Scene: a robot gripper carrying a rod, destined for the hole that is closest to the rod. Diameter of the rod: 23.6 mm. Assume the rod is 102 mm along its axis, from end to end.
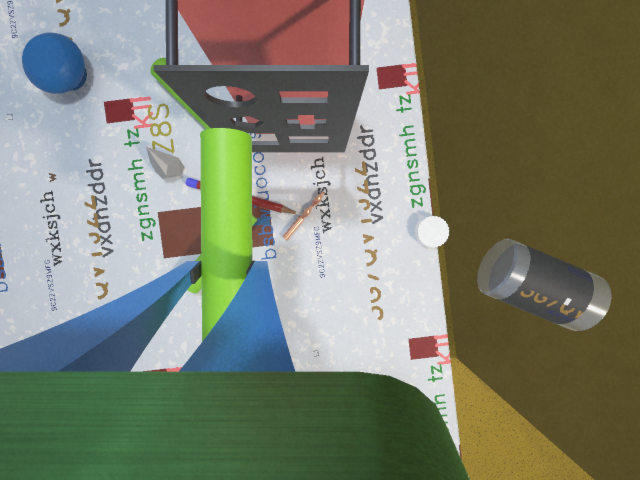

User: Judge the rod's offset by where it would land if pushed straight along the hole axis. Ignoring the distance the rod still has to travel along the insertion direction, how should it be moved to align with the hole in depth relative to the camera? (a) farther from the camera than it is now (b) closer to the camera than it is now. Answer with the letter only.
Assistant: a
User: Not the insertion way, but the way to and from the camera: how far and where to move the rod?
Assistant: 7.9 mm farther from the camera
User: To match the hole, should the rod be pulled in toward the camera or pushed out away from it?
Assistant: Pushed out
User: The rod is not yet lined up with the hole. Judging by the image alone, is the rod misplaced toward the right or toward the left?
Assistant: Toward the left
